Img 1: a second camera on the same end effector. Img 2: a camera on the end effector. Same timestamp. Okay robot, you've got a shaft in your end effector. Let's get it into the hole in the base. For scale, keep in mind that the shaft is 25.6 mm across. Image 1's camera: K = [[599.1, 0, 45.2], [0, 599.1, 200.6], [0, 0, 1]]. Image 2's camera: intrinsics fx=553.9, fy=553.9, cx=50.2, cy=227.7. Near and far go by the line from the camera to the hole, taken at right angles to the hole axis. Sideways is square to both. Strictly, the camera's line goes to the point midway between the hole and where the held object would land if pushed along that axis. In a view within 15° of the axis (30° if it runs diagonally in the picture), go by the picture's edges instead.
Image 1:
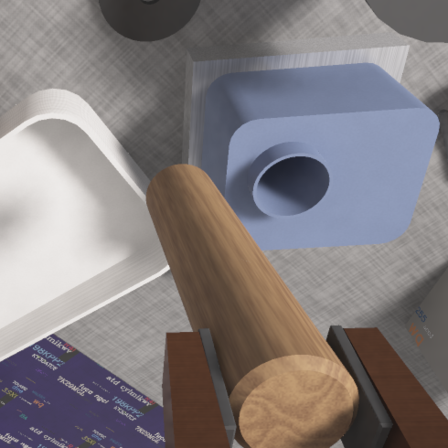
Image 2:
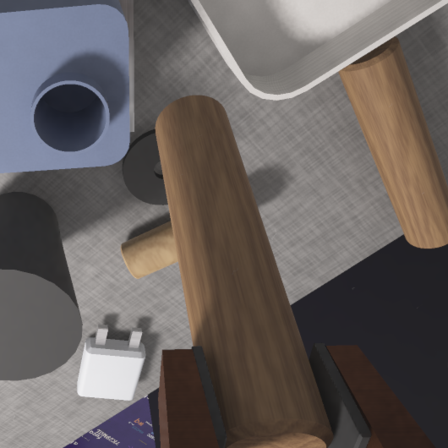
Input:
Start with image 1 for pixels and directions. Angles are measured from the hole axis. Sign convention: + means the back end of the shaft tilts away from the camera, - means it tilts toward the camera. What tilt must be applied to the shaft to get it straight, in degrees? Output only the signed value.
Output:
+11
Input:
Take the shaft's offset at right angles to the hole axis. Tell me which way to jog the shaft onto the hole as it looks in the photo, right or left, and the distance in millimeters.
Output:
Right, 39 millimeters
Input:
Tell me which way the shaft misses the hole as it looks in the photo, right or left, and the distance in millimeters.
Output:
Left, 39 millimeters
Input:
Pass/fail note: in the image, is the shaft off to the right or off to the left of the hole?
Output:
Off to the left
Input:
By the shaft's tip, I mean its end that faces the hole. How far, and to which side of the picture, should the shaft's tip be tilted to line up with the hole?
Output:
6° to the right
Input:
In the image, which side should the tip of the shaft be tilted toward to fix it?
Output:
Right
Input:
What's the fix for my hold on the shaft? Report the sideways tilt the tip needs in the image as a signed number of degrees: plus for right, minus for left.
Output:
6°
